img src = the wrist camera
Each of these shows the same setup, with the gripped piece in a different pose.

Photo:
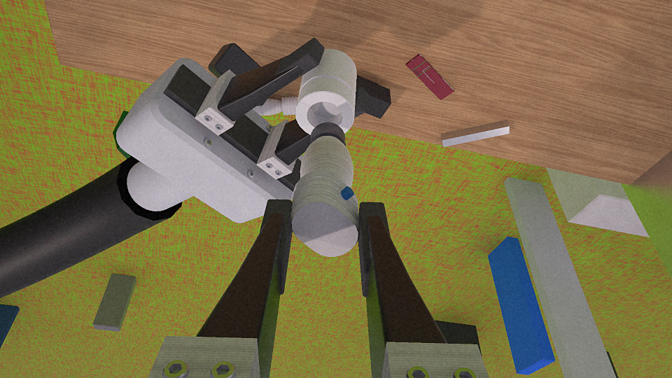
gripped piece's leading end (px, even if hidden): (327, 138)
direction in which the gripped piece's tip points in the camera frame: [0.01, -0.51, 0.86]

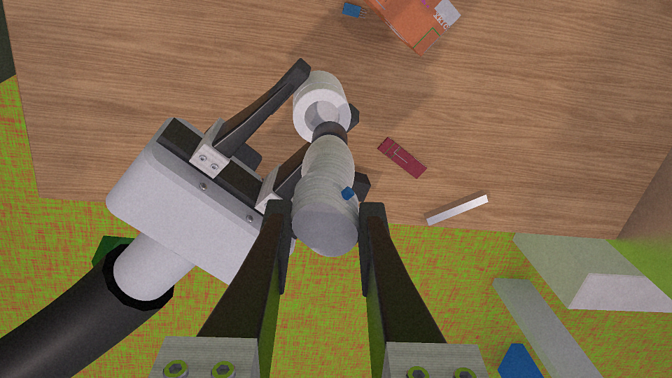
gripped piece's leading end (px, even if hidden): (329, 137)
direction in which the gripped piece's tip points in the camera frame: [0.02, -0.51, 0.86]

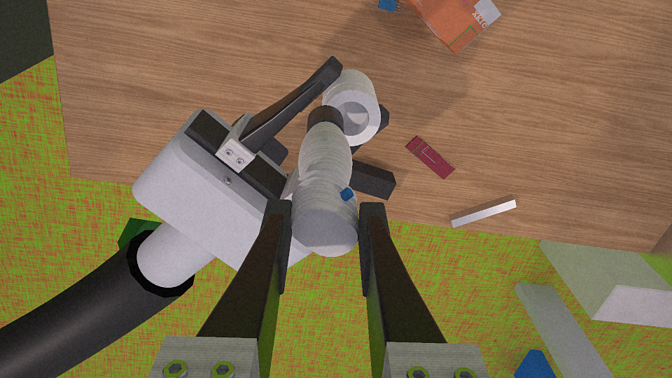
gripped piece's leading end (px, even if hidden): (325, 120)
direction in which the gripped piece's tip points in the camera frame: [0.00, -0.62, 0.79]

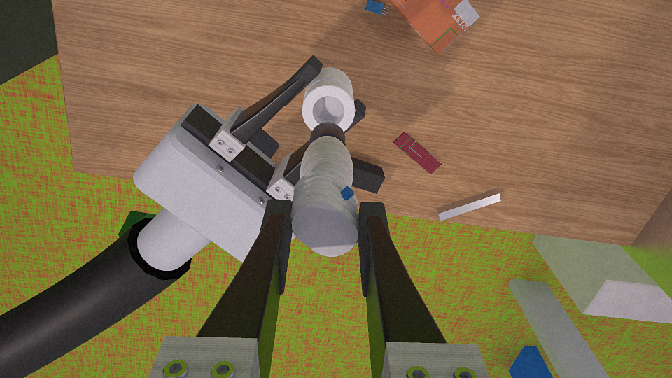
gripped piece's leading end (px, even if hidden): (327, 138)
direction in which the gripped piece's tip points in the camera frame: [0.01, -0.51, 0.86]

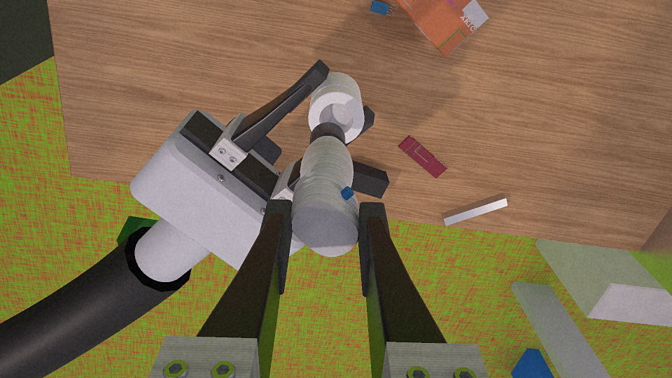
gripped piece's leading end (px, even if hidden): (327, 138)
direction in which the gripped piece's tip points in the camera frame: [0.01, -0.51, 0.86]

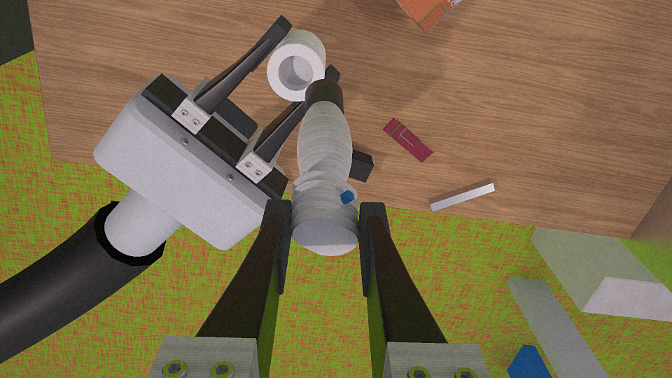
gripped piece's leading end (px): (324, 94)
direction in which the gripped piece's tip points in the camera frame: [-0.01, -0.77, 0.64]

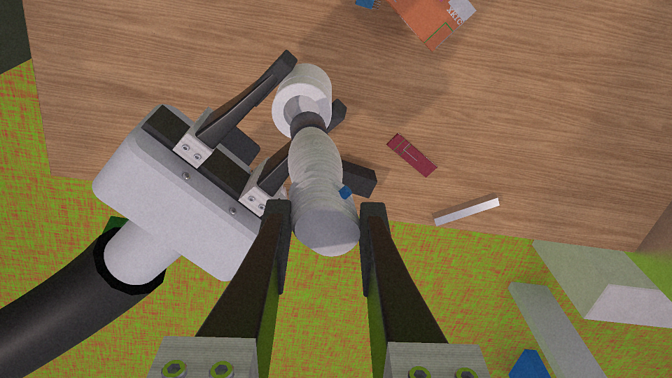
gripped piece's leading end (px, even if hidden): (307, 127)
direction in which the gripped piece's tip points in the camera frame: [-0.13, -0.58, 0.81]

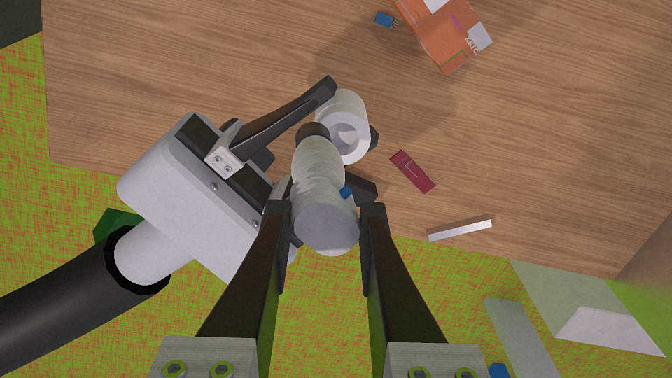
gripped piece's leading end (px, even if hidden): (312, 137)
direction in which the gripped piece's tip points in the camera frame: [-0.09, -0.51, 0.86]
